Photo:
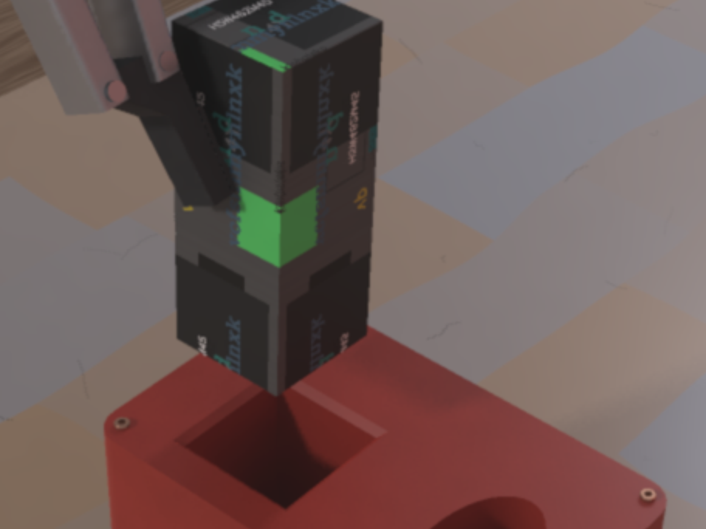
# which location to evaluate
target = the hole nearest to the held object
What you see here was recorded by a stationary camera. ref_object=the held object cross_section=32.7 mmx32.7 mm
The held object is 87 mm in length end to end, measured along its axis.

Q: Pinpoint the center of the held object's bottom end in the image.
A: (272, 337)
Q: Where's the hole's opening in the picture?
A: (281, 435)
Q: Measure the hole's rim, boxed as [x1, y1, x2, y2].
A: [184, 373, 376, 503]
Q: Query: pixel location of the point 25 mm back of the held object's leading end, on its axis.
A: (273, 253)
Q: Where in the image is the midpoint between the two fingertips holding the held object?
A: (273, 157)
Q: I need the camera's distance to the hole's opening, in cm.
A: 46.9 cm
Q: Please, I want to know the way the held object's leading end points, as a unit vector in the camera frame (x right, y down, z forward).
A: [-0.06, 0.83, 0.55]
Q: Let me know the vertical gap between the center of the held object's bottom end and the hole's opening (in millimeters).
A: 23
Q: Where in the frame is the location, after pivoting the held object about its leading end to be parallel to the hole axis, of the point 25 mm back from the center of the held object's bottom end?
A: (272, 255)
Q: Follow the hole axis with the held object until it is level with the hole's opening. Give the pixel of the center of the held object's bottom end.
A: (272, 407)
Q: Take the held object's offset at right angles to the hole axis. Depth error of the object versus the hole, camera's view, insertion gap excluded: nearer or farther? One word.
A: farther
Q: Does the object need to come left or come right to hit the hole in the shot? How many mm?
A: Right, 2 mm
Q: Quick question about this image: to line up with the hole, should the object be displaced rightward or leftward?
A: It should be displaced rightward.
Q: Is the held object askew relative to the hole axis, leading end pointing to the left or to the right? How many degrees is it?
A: 1° left
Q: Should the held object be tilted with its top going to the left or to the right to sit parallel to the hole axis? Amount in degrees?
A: 1° left
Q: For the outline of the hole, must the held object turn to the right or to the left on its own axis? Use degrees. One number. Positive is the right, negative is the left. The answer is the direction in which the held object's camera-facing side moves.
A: 0
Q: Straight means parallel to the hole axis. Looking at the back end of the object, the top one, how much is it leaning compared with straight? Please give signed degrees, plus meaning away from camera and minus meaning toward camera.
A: +2°
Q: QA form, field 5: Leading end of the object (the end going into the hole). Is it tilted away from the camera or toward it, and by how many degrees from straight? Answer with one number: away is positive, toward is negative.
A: -2°
